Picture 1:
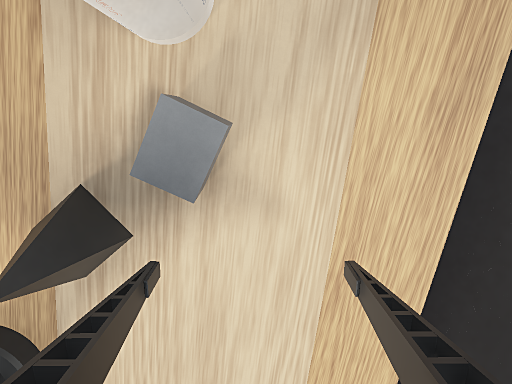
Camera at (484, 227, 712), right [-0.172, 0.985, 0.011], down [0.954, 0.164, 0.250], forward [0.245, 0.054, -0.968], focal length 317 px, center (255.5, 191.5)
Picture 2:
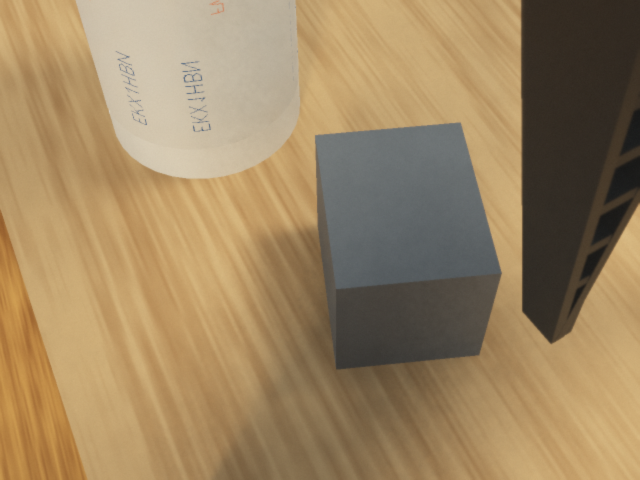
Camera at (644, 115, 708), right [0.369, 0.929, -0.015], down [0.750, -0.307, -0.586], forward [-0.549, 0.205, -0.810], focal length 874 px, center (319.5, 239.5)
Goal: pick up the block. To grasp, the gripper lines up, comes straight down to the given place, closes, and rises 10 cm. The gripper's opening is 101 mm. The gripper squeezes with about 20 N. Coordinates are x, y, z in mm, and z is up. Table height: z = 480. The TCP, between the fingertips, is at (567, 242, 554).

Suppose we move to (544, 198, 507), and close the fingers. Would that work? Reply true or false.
false

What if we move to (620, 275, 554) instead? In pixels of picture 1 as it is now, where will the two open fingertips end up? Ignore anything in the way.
(207, 357) and (376, 356)

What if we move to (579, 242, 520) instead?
(173, 259) and (325, 258)

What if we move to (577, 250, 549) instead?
(176, 281) and (351, 281)

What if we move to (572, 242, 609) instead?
(119, 347) and (380, 346)
